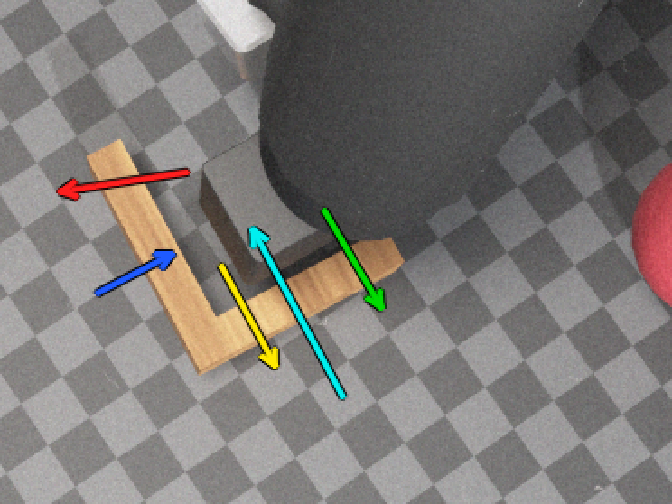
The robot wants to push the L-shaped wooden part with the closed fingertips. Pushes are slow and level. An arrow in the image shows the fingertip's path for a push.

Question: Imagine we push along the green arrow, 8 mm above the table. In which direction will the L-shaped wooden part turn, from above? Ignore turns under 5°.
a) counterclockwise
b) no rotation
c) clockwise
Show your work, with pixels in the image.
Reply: The push goes from [324, 210] to [381, 307].
In the image, it goes mostly down.
The center of mass is at [224, 274].
The push's line passes right of the center of mass.
Pushing down, right of the center of mass, turns it clockwise.
Answer: c
